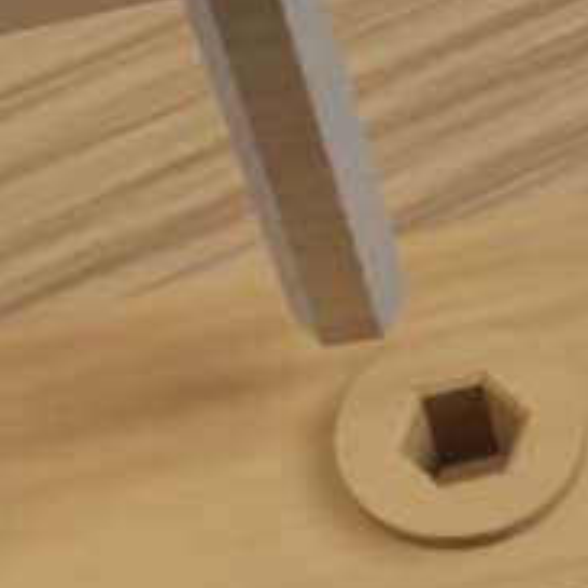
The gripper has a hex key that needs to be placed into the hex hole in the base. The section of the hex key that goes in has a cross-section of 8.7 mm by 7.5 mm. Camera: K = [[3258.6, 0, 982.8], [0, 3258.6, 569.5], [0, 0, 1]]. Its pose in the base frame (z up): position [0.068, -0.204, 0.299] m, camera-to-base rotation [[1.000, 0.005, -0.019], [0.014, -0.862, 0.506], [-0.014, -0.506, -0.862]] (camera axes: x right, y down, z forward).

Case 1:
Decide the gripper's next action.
Roll the hex key 5.3° counterclockwise, as seen from its top. Move the hex key 4.9 mm right and 9.4 mm closer to the camera. Then guide it straight in.

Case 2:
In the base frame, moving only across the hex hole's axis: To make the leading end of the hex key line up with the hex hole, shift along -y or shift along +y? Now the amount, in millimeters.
-y, 7.2 mm

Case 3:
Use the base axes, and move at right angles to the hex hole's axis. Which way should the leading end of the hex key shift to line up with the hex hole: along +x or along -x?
+x

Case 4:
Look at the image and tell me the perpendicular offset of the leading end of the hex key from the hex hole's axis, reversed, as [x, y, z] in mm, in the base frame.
[7.8, -7.2, 0.0]

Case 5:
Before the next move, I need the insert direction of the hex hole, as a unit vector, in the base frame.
[0.00, 0.00, -1.00]

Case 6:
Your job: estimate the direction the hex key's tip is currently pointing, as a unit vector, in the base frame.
[0.00, 0.00, -1.00]

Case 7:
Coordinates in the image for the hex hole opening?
[460, 430]

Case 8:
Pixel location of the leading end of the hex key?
[350, 305]

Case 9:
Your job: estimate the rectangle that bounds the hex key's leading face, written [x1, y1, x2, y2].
[302, 266, 399, 344]

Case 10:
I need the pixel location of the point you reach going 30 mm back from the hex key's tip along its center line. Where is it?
[266, 36]

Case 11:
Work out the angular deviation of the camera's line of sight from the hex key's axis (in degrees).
36.8°

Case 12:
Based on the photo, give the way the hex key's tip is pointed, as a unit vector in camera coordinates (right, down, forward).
[0.01, 0.51, 0.86]

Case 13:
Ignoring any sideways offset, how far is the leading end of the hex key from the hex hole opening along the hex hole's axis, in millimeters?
5.5 mm

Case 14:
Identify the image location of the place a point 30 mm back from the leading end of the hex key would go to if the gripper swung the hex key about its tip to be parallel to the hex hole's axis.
[266, 36]

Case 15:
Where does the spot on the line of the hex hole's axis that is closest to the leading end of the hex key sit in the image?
[448, 388]

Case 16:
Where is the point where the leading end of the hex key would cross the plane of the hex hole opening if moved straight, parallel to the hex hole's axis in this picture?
[364, 347]

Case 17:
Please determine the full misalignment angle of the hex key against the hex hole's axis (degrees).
0.0°
